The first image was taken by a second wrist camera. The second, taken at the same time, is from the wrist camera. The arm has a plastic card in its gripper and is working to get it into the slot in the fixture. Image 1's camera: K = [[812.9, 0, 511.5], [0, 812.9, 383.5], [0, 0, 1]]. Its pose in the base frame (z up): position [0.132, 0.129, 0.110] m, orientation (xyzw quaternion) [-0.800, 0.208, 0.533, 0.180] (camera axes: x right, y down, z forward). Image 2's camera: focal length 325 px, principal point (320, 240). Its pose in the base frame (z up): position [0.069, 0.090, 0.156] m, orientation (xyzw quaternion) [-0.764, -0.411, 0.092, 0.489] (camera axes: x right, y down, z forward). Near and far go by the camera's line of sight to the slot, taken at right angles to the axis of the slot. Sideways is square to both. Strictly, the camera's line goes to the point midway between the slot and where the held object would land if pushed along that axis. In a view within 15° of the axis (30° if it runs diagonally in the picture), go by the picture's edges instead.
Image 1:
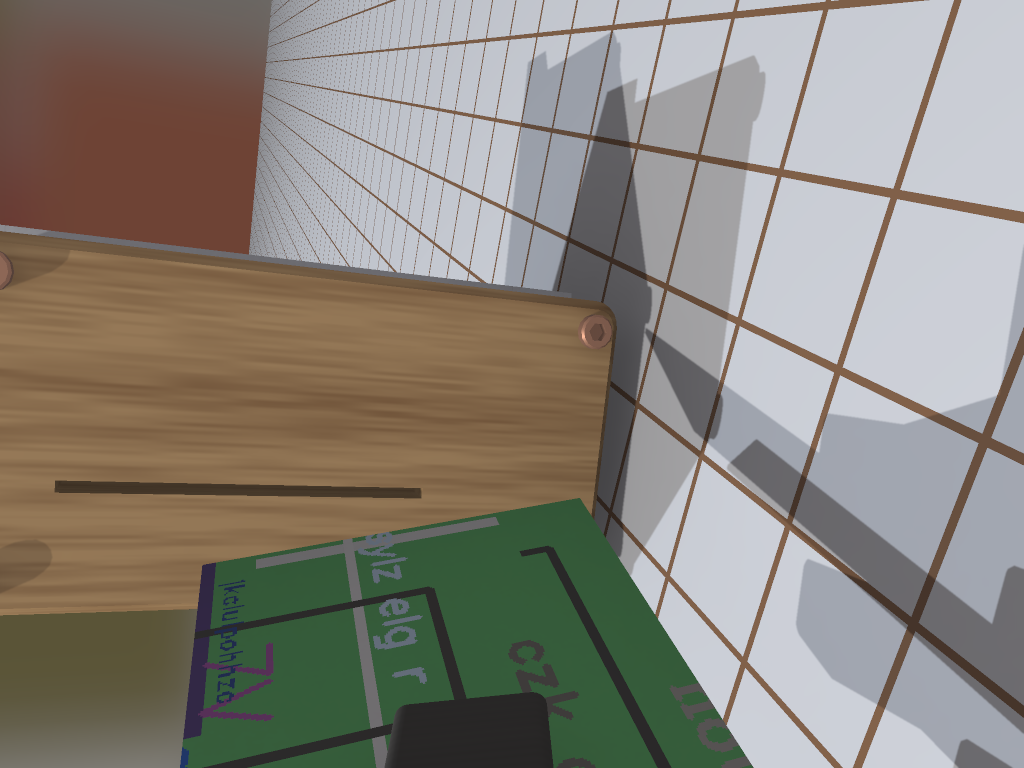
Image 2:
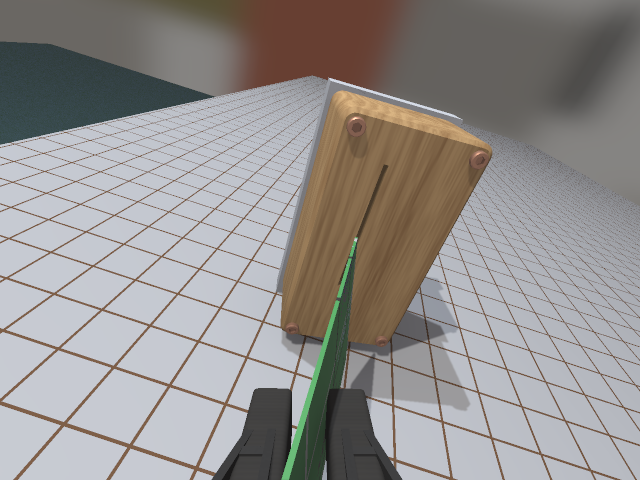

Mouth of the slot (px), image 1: (252, 490)
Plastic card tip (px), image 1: (401, 531)
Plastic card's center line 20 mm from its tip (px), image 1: (425, 623)
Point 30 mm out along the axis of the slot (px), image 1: (268, 549)
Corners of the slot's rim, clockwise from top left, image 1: (59, 480), (419, 488), (418, 498), (58, 492)
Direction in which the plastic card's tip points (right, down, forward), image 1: [-0.27, -0.40, 0.87]
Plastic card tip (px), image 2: (350, 304)
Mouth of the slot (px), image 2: (360, 232)
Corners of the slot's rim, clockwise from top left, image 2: (383, 165), (388, 167), (341, 285), (337, 284)
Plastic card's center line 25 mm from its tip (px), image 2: (338, 354)
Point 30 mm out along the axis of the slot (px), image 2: (375, 282)
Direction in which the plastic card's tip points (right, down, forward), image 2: [0.22, -0.42, 0.88]
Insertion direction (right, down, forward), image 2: [-0.06, -0.54, 0.84]
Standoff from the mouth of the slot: 20.0 mm
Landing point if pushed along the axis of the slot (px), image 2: (343, 270)
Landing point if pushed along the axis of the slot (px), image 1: (373, 496)

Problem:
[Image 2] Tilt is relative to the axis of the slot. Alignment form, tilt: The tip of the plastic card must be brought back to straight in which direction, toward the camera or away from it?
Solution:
The tip must be brought back 11° toward the camera.

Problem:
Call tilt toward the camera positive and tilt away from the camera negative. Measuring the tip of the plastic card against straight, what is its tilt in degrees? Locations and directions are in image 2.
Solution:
-11°

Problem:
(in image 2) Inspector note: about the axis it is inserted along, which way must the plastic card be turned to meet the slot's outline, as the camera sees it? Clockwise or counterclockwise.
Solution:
clockwise

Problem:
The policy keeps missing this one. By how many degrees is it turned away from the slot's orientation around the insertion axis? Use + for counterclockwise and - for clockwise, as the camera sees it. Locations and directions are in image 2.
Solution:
14°

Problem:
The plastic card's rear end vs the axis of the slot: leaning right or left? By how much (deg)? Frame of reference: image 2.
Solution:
14° left

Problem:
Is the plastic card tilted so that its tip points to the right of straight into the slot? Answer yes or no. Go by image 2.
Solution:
yes

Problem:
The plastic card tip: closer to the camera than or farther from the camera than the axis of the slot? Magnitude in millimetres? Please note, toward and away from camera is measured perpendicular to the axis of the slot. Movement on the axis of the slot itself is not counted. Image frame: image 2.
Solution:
16.4 mm farther

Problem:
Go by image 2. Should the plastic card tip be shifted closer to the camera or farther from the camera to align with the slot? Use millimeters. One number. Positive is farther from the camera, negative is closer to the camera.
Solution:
-16.4

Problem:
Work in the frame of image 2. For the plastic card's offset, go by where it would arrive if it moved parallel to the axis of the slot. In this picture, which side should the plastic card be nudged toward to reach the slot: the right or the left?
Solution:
It should be nudged toward the right.

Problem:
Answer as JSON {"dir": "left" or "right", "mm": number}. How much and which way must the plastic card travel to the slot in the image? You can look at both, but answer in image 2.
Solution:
{"dir": "right", "mm": 10.0}
